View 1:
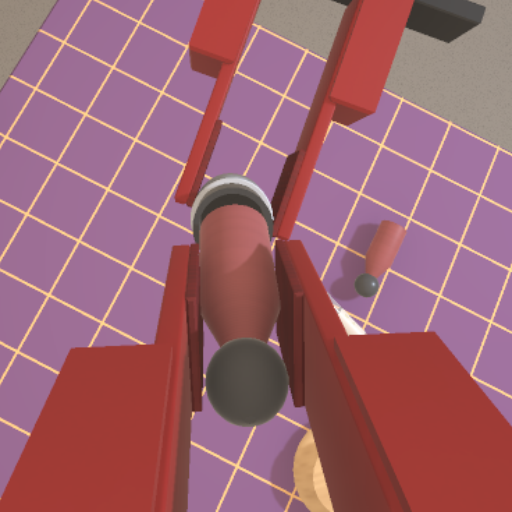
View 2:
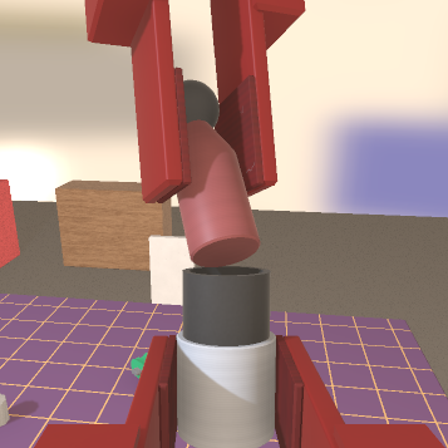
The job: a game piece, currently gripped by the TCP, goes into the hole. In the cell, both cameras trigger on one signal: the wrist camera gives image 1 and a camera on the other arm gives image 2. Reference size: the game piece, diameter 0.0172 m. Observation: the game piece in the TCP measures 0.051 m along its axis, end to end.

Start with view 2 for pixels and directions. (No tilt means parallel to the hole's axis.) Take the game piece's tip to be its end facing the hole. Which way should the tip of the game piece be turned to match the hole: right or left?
Left
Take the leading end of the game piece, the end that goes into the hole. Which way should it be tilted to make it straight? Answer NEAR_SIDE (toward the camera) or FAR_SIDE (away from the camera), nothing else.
FAR_SIDE
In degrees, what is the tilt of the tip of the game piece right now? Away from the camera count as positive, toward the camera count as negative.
-28°
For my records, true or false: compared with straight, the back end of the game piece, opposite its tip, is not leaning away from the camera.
False
